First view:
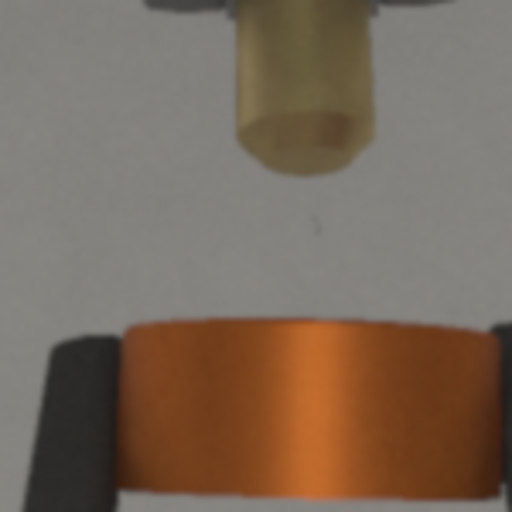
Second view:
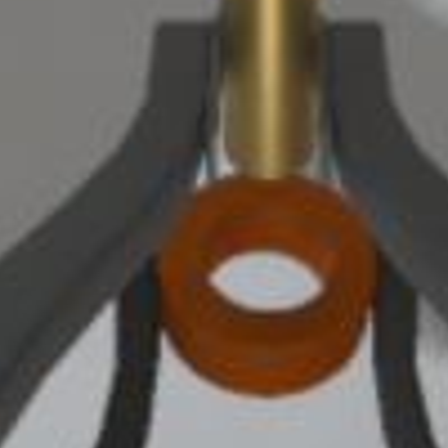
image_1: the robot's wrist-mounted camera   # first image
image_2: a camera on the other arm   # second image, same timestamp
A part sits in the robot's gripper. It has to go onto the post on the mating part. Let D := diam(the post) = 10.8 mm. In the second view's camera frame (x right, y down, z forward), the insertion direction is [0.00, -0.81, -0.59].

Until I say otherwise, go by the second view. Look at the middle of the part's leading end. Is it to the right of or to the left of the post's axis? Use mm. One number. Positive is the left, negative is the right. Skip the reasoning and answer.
0

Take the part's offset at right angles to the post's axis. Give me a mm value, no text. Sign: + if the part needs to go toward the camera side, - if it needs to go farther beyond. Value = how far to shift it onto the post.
-2

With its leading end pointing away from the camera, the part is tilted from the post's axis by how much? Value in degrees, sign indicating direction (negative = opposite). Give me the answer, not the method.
-10

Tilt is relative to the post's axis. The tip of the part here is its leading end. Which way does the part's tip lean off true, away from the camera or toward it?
Toward

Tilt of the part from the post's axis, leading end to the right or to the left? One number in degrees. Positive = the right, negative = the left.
3

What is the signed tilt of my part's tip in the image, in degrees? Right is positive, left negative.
3°

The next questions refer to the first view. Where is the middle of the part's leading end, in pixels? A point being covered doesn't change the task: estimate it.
(311, 333)

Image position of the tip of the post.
(306, 161)

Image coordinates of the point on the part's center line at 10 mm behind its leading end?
(308, 481)

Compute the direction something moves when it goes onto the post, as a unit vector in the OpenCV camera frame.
[-0.03, -0.88, 0.47]

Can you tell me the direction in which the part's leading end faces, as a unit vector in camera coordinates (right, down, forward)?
[0.02, -0.95, 0.31]

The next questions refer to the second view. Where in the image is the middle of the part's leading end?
(268, 254)

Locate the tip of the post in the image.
(268, 160)

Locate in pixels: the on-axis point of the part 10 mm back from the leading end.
(264, 300)

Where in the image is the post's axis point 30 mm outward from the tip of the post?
(268, 336)

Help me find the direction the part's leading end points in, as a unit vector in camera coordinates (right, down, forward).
[0.05, -0.69, -0.72]

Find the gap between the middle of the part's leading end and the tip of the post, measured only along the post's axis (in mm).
14 mm

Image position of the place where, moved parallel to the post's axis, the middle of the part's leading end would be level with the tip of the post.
(268, 171)

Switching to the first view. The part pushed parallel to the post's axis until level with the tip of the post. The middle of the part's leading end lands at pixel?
(305, 153)

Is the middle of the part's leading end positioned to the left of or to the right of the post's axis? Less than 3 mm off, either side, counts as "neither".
neither
